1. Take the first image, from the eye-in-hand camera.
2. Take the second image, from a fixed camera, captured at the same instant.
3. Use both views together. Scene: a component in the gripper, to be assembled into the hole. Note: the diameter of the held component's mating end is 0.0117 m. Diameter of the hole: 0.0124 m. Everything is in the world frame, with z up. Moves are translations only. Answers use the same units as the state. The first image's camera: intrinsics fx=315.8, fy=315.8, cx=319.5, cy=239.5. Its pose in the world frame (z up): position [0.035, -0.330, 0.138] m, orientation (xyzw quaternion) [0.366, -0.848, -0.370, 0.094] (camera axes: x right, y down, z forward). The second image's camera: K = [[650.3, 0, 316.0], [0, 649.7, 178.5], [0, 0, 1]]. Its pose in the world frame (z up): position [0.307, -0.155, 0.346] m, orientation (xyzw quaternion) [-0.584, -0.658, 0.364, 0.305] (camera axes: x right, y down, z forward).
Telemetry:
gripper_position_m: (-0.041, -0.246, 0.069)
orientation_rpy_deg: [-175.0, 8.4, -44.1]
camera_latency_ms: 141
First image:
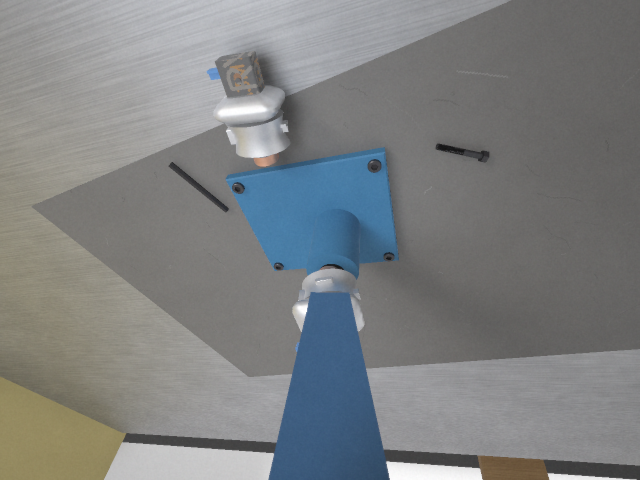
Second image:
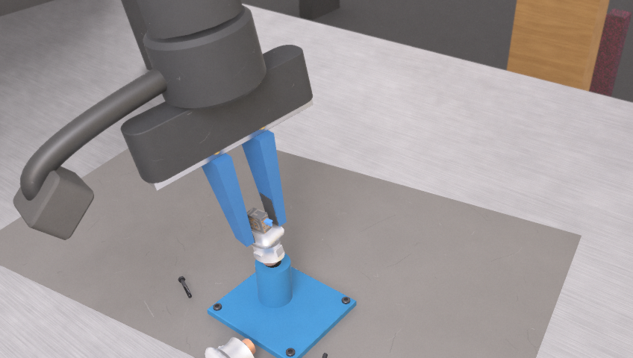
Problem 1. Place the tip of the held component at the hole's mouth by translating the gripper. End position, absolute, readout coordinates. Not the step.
(-0.043, -0.246, 0.066)
